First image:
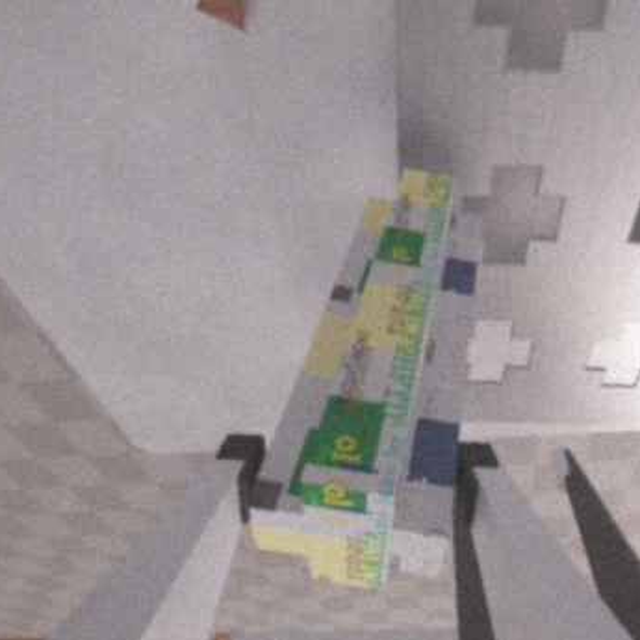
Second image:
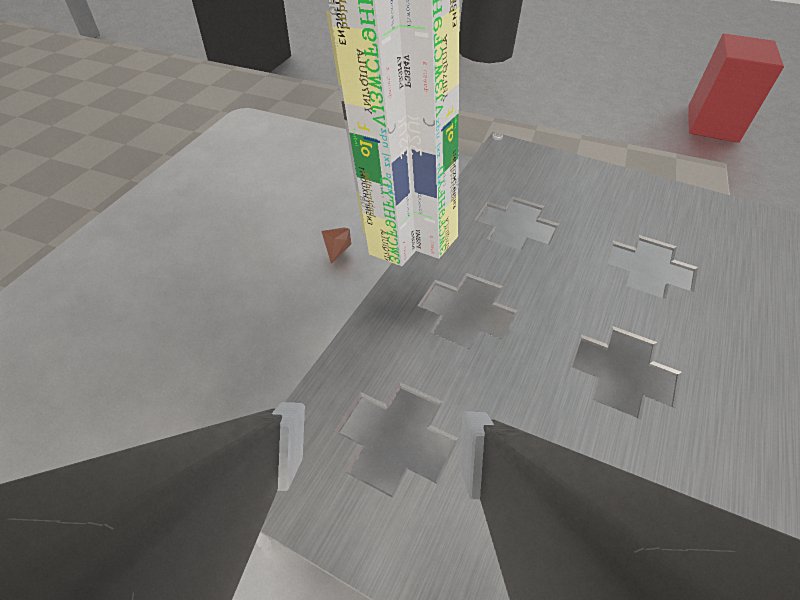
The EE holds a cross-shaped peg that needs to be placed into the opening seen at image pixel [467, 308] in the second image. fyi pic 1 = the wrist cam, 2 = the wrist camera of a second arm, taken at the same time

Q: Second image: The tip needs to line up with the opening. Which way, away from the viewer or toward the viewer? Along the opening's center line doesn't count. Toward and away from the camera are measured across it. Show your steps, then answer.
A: The second image: tip at (409, 234), opening at (467, 308)
The first image: tip at (423, 228), opening at (509, 219)
Let g be the gap along the axis, d the offset away from the second image's camera, and s the offset to the right in the second image
s ≈ -30.4 mm
In the second image it looks 28.5 mm out along the axis: 0.67 g + 0.74 d + 0.07 s = 28.5
In the first image it looks -4.8 mm out along the axis: 0.47 g - 0.88 d - 0.03 s = -4.8
Solving: g = 24.2 mm, d = 19.4 mm
Answer: toward
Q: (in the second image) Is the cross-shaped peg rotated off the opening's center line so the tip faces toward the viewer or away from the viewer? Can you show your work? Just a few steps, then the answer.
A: Tip at (409, 234)
50 mm back along its center line: (401, 131)
If it were straight, that would be at (414, 134)
The difference has a component of 2.3 px away from the viewer
At about 1.37 px/mm, that's 2.3 / 1.37 = 1.7 mm
Its tail end leans asin(1.7 / 50) = 2° that way, so its tip points toward the viewer
Answer: toward
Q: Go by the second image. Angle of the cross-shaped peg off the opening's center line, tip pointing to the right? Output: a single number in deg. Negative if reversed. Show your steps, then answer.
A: Tip at (409, 234)
50 mm back along its center line: (401, 131)
If it were straight, that would be at (414, 134)
The difference has a component of 13.3 px to the left
At about 2.59 px/mm, that's 13.3 / 2.59 = 5.1 mm
Its tail end leans asin(5.1 / 50) = 6° that way, so its tip points to the right
Answer: 6
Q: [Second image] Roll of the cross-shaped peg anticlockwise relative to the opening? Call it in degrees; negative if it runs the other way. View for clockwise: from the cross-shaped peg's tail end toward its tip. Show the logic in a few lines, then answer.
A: Across its tip, its midline runs from (373, 222) to (448, 247)
Matched to the opening, that would run from (371, 224) to (450, 244)
So it's rolled about 5° clockwise
Answer: -5
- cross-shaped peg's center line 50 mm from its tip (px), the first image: (403, 310)
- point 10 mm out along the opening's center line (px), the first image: (512, 231)
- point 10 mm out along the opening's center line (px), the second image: (470, 293)
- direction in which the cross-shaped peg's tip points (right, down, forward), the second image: [0.08, 0.70, 0.71]
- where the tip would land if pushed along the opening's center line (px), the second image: (408, 272)
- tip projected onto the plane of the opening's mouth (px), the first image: (424, 197)
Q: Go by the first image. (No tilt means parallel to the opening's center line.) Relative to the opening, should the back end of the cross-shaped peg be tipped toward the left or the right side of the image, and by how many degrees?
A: Toward the right side, 6 degrees
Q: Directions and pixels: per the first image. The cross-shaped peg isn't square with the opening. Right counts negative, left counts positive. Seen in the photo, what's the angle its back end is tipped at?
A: 6°
